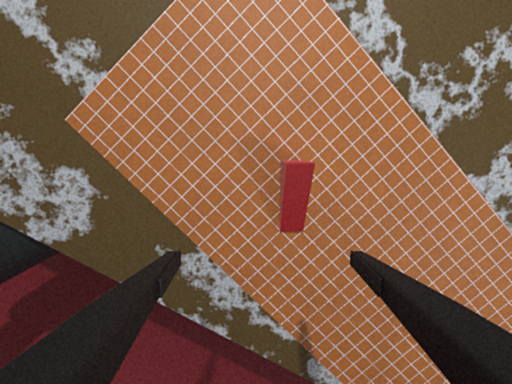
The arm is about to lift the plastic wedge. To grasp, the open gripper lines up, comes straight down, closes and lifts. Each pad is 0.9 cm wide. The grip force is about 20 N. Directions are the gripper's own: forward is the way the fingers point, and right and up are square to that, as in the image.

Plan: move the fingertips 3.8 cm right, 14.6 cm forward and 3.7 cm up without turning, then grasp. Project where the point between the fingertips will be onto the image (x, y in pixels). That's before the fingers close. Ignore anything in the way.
(292, 171)

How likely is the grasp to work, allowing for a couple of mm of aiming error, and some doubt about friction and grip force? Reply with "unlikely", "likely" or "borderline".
likely

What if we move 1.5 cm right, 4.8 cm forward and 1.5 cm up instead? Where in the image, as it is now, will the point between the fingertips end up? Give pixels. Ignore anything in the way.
(282, 211)

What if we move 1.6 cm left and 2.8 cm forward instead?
(240, 240)

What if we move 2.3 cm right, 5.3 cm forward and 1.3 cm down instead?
(291, 245)

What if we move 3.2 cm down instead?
(265, 309)

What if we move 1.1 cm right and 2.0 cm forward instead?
(280, 244)

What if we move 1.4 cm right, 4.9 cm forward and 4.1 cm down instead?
(278, 280)

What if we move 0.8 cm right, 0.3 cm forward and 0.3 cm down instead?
(280, 260)
